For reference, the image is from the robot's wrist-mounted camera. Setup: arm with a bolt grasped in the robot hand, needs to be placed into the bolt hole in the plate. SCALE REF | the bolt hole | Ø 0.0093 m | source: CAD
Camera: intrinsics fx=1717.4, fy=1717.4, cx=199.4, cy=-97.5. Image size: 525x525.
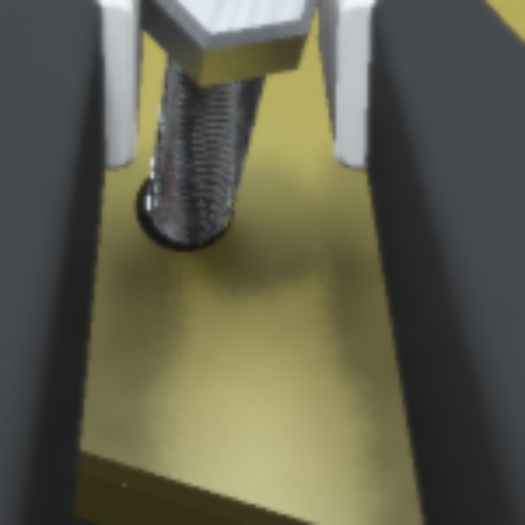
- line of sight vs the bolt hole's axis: 27°
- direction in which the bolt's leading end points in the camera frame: [-0.08, 0.53, 0.84]
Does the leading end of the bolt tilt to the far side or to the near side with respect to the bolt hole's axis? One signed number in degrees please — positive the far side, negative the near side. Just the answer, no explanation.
5
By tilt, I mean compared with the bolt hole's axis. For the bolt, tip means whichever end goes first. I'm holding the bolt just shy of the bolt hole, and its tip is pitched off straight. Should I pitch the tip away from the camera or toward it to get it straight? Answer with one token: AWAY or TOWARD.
TOWARD
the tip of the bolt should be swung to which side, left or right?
right
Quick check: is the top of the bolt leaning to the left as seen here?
No.
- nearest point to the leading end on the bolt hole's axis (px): (184, 195)
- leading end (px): (190, 204)
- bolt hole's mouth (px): (184, 205)
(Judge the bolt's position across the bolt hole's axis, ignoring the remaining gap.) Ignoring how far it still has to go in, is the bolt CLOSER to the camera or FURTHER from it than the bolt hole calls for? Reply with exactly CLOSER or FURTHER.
CLOSER
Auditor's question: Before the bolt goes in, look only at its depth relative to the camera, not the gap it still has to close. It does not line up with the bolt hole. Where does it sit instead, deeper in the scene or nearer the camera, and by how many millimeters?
Nearer the camera, 0.9 mm
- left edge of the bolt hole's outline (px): (135, 206)
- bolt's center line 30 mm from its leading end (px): (218, 55)
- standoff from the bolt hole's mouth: 2.1 mm
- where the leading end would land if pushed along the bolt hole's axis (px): (190, 214)
